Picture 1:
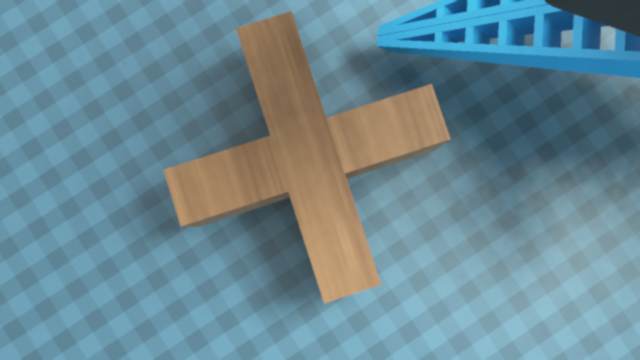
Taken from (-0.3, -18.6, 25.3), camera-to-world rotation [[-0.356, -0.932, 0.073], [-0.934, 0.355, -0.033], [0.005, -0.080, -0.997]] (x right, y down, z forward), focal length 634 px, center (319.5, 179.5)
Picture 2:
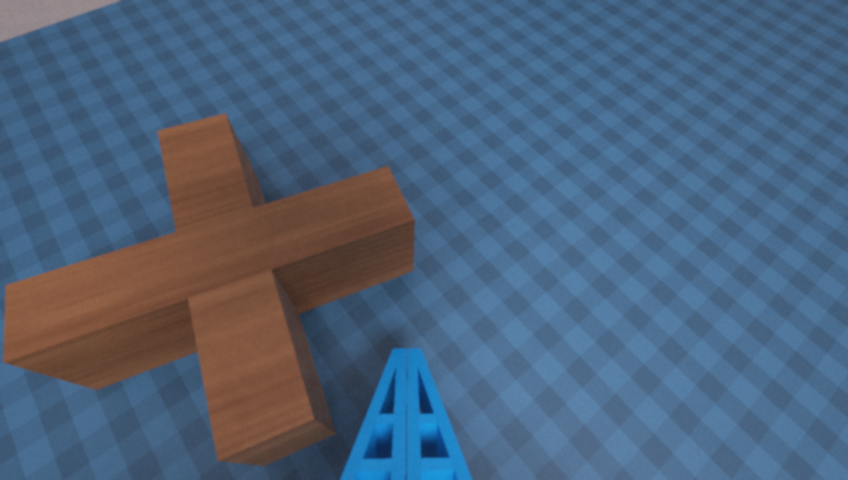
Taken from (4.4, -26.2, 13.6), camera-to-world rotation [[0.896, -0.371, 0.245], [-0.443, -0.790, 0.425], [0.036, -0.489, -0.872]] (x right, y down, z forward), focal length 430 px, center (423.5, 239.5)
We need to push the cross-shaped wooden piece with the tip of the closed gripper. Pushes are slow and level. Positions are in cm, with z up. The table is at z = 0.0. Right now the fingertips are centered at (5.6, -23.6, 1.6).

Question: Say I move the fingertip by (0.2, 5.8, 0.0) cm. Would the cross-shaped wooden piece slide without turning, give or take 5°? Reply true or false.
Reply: false

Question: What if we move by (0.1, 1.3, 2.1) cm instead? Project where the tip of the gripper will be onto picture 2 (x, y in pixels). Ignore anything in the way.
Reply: (389, 288)

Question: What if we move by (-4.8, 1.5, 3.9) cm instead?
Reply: (137, 348)

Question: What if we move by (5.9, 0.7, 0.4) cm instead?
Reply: (569, 253)

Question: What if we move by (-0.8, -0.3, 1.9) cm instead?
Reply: (380, 367)
